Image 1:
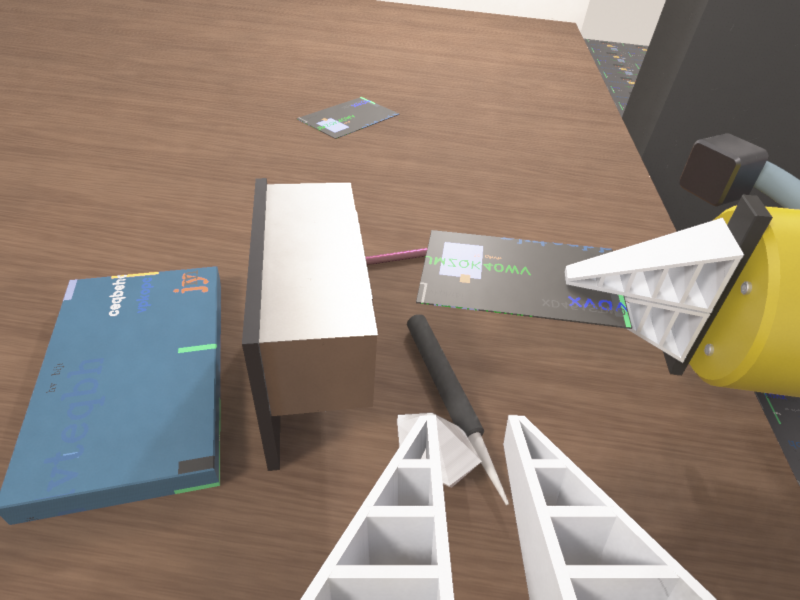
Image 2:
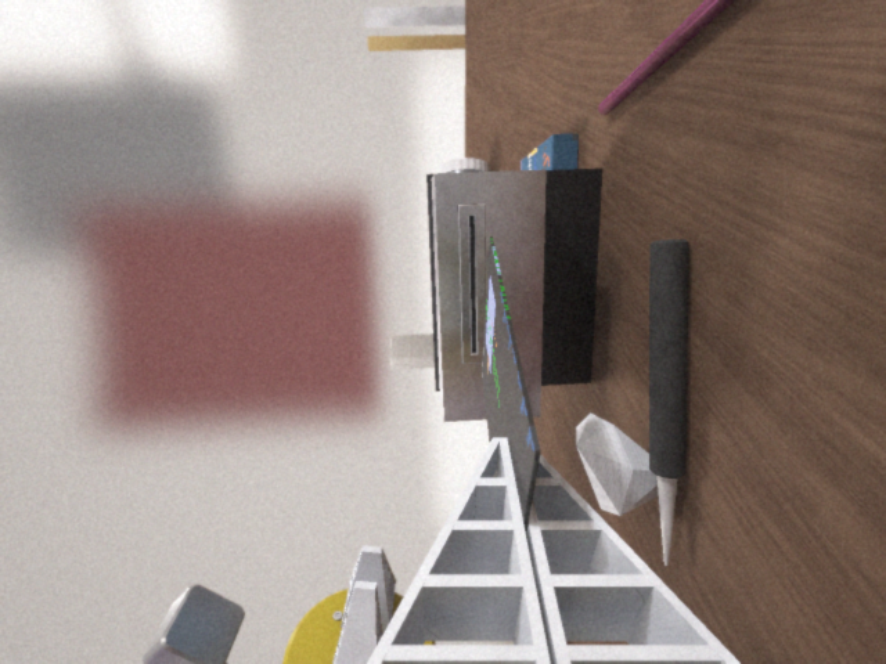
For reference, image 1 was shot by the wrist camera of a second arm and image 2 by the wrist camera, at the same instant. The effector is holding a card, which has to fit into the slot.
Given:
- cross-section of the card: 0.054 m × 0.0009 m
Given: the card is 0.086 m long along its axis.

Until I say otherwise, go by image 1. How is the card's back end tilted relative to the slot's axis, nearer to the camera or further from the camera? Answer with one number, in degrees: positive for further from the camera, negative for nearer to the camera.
-17.0

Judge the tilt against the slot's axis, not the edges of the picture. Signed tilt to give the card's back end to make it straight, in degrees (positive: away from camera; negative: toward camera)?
+17.0°

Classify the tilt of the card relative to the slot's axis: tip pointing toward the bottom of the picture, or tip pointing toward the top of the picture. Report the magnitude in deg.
8.8° up

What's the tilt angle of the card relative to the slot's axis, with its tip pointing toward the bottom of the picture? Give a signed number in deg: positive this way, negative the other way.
-8.8

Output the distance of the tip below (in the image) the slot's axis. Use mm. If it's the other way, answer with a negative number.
3

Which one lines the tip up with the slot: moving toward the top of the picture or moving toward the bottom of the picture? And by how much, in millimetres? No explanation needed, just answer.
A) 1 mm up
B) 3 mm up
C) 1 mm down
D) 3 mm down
B

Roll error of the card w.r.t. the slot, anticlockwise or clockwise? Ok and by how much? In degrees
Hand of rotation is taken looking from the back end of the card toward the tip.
1.5° clockwise

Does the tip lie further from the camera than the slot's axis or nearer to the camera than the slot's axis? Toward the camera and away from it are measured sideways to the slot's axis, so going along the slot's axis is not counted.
Nearer

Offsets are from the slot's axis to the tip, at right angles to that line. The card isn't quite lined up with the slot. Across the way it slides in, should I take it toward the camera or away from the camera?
away
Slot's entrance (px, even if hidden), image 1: x=363, y=259
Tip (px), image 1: x=424, y=263
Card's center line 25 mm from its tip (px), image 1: x=479, y=269
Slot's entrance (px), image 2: x=473, y=287
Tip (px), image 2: x=486, y=310
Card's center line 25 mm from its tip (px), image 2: x=493, y=354
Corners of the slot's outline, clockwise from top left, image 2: x=469, y=217, x=474, y=217, x=476, y=352, x=472, y=352
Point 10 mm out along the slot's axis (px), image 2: x=476, y=292
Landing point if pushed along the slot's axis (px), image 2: x=476, y=295
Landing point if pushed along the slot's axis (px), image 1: x=364, y=266

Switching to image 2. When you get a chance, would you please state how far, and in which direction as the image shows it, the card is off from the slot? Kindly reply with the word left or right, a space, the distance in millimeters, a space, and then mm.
right 1 mm

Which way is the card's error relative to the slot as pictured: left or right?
Right
